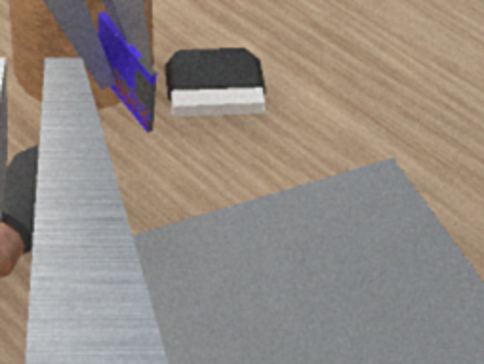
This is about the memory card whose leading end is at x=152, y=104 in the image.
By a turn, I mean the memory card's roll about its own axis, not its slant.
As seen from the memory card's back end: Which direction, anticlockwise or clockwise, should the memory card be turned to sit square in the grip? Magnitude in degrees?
18 degrees clockwise
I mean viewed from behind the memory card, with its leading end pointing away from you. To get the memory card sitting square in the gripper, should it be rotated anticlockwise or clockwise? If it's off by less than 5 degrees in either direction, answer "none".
Clockwise
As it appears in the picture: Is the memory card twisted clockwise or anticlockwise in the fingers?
Clockwise
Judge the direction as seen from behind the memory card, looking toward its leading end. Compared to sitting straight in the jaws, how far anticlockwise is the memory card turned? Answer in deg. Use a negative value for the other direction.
18
